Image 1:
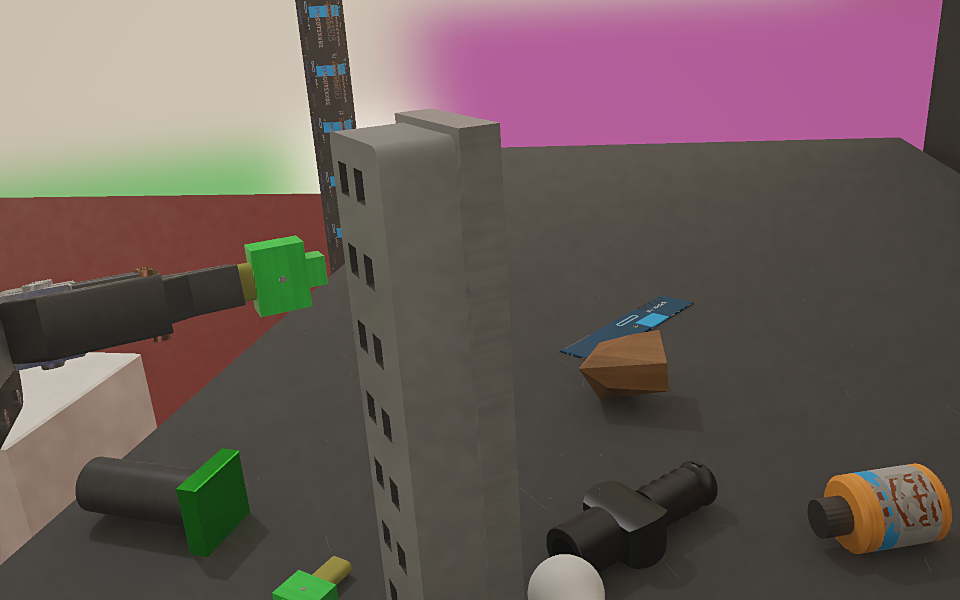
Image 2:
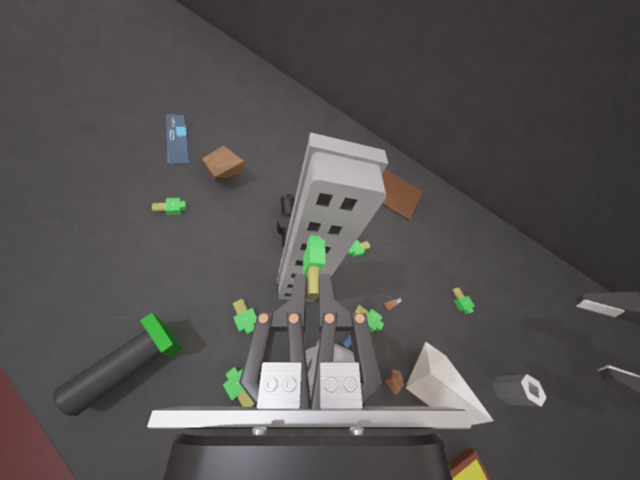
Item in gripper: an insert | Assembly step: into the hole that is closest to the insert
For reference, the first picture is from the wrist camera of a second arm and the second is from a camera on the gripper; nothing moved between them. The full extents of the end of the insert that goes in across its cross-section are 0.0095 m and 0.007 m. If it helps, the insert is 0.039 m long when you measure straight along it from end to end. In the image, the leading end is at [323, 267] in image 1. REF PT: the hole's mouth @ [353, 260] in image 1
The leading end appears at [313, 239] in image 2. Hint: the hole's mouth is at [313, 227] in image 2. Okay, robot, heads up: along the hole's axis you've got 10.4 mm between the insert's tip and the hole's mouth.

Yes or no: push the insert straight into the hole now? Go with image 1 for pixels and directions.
Yes. It's lined up and straight, so slide it straight in.

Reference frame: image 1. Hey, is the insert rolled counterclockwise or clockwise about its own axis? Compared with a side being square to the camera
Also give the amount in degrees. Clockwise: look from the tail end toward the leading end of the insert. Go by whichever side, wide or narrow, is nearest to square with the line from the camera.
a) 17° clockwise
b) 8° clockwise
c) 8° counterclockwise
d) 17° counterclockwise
a

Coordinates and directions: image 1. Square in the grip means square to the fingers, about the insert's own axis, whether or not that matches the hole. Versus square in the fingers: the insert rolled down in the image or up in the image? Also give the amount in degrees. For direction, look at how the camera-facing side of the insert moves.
down, 14°
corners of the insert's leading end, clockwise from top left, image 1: [318, 251], [324, 256], [327, 282], [322, 277]
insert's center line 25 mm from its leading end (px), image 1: [245, 282]
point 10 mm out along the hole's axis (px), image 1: [324, 266]
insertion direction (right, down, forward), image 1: [0.89, -0.21, 0.41]
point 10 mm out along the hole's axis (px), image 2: [313, 239]
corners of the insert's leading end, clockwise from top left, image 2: [310, 235], [320, 236], [317, 244], [307, 242]
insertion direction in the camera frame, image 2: [0.00, -0.83, 0.56]
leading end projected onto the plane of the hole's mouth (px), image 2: [314, 227]
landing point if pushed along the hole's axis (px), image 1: [353, 261]

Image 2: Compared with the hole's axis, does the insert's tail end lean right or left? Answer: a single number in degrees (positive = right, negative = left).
0
